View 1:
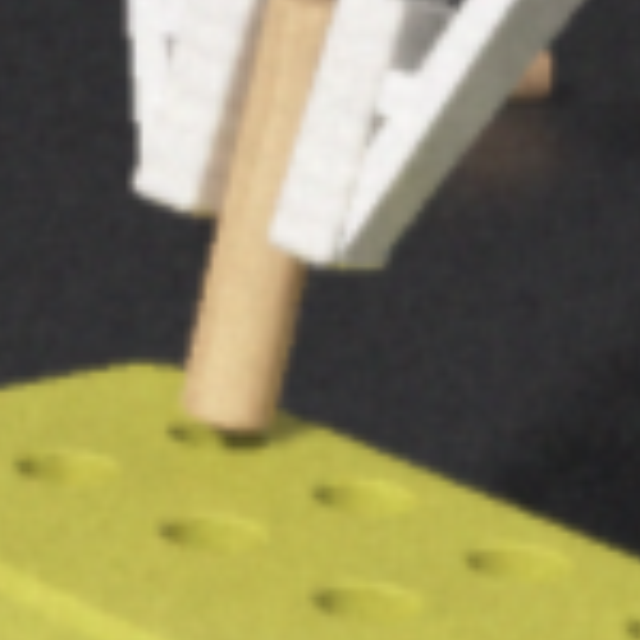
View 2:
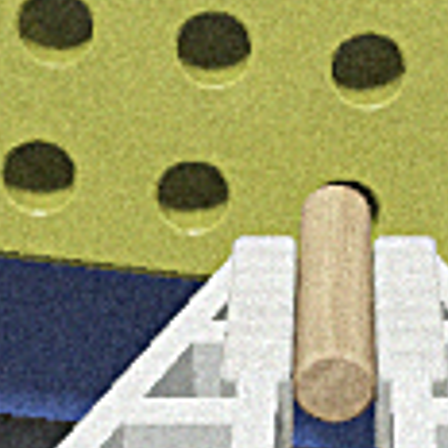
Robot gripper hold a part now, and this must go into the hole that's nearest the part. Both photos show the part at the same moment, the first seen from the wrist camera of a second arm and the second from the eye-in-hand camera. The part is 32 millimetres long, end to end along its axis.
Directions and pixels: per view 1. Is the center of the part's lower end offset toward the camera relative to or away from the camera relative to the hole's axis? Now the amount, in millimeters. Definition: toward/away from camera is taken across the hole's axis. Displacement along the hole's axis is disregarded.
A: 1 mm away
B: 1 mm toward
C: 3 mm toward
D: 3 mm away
B
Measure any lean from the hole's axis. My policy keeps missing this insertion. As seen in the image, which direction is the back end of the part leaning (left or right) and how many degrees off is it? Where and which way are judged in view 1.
Right, 7 degrees
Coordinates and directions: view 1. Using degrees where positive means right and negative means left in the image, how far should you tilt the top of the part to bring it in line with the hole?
-7°
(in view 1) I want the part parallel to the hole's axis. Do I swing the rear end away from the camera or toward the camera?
Toward
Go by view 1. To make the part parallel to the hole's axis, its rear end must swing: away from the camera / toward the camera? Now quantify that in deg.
3° toward
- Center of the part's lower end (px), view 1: [225, 417]
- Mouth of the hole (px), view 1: [219, 434]
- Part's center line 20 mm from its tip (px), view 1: [283, 157]
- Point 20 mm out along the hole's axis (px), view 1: [244, 173]
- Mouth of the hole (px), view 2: [344, 216]
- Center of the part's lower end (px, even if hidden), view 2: [335, 215]
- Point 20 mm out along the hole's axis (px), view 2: [360, 294]
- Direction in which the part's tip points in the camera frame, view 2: [0.00, -0.39, 0.92]
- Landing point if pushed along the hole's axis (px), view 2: [334, 208]
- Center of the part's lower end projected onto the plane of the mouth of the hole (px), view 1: [223, 440]
